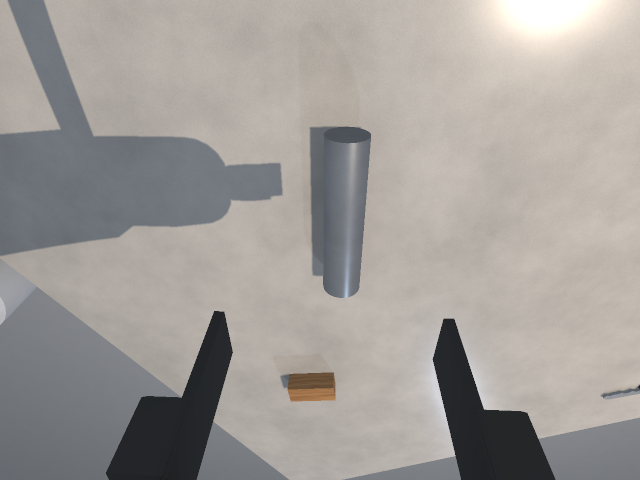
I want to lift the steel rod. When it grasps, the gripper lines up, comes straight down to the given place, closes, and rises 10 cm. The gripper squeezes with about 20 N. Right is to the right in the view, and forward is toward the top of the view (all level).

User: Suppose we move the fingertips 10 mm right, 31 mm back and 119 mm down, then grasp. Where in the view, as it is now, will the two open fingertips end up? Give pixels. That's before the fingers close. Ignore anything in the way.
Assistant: (292, 225) and (407, 227)

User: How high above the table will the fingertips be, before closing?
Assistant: 24 mm

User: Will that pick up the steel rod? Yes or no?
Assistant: No

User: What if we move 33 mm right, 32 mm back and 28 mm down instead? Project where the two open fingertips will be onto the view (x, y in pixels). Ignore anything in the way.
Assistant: (320, 332) and (483, 338)

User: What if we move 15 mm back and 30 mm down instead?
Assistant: (249, 302) and (417, 307)

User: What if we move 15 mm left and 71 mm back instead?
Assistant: (218, 430) and (377, 437)

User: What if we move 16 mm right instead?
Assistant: (271, 332) and (480, 339)

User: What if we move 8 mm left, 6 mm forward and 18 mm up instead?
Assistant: (187, 362) and (426, 370)

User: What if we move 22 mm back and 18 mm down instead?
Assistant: (246, 333) and (419, 338)

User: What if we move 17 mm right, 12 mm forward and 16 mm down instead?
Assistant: (279, 278) and (480, 284)
